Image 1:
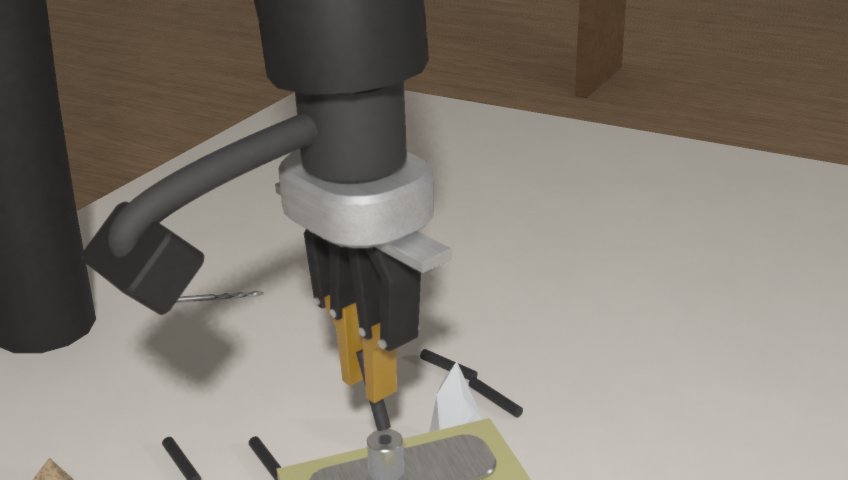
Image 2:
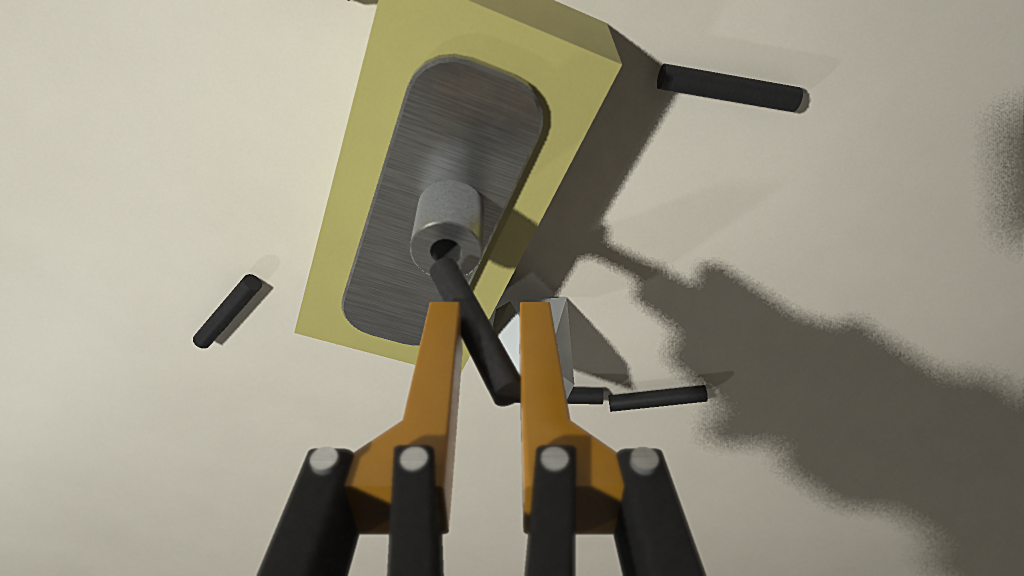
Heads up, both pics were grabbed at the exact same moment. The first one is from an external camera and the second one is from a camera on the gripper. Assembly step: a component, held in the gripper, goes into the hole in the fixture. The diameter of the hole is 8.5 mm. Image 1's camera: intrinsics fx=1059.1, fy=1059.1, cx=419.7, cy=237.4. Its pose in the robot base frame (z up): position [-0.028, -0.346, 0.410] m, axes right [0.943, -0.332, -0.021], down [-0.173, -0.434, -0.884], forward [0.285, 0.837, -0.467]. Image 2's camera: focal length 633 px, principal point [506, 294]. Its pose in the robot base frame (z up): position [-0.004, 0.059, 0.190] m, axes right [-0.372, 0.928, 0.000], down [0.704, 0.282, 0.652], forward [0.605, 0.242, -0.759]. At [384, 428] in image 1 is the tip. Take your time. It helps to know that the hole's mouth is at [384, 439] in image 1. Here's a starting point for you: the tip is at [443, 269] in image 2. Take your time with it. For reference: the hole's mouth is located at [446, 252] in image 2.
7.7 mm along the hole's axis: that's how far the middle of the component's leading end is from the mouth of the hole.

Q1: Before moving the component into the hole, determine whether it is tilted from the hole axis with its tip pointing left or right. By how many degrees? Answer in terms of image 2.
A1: 23° left
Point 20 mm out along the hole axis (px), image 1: [383, 408]
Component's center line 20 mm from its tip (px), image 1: [374, 392]
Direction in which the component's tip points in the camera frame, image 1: [0.25, 0.96, 0.15]
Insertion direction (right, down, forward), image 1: [0.02, 0.88, 0.47]
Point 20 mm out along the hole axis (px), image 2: [440, 302]
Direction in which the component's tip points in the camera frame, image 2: [-0.39, -0.63, 0.68]
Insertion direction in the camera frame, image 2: [0.00, -0.65, 0.76]
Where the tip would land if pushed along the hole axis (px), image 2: [445, 251]
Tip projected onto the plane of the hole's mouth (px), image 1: [384, 439]
